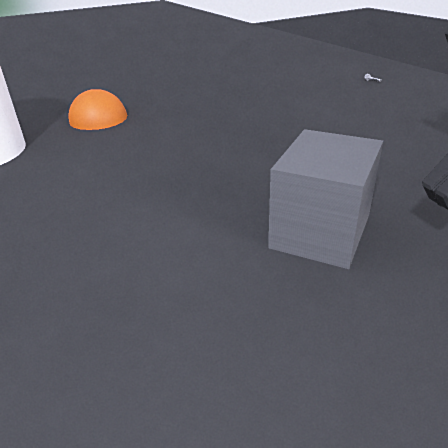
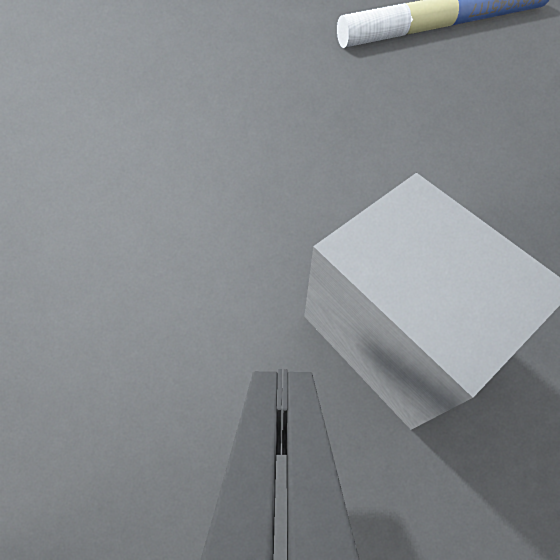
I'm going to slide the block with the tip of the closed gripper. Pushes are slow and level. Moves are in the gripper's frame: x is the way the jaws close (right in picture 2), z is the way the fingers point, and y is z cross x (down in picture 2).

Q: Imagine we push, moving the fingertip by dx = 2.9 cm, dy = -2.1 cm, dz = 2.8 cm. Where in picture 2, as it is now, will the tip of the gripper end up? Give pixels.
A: (381, 270)

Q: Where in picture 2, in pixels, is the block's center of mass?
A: (413, 305)

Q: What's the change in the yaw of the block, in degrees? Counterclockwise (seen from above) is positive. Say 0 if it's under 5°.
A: -24

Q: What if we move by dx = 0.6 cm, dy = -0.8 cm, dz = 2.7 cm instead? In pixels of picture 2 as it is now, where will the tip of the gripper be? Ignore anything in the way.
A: (302, 313)

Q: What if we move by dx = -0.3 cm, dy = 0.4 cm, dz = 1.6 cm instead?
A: (273, 365)
